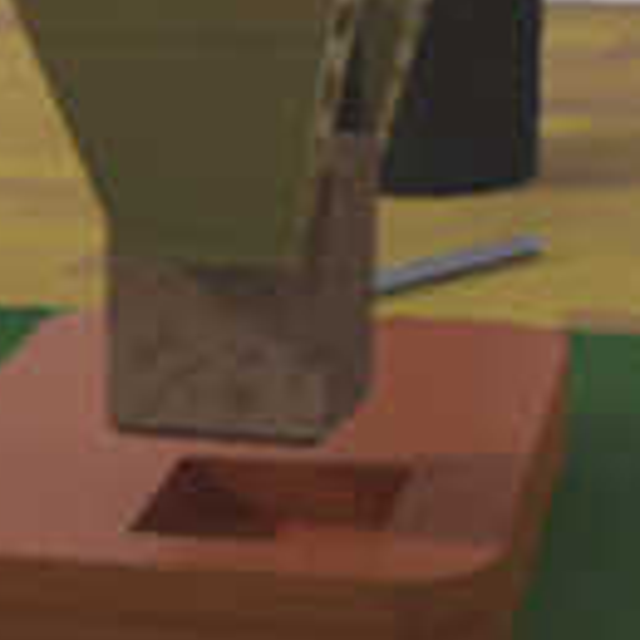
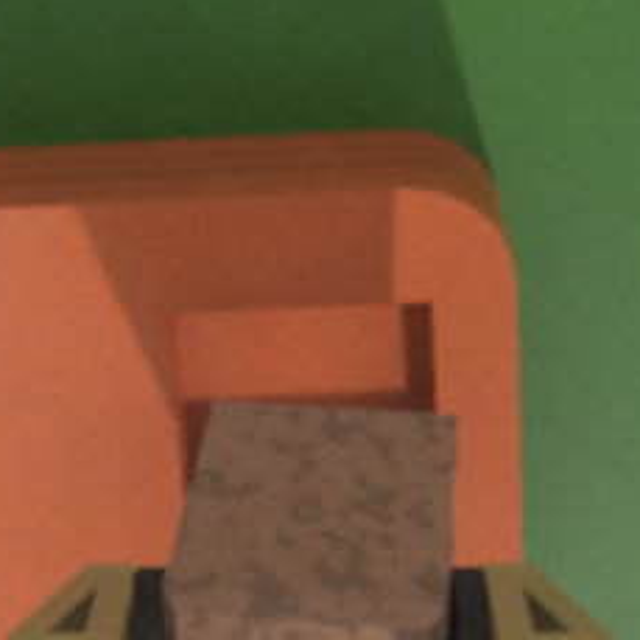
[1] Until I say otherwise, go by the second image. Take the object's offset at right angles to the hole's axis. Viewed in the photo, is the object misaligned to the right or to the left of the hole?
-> Right
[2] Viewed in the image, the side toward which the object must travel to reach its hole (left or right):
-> Left
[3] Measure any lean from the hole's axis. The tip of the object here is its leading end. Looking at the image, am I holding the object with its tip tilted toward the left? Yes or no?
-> No
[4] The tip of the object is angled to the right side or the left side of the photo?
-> It is angled to the right side.
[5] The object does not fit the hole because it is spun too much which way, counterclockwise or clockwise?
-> clockwise
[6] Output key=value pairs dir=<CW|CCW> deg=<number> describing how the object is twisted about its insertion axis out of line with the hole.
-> dir=CW deg=3
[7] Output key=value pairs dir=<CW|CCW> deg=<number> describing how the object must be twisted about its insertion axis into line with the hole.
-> dir=CCW deg=3
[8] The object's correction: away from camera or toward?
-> Toward the camera.
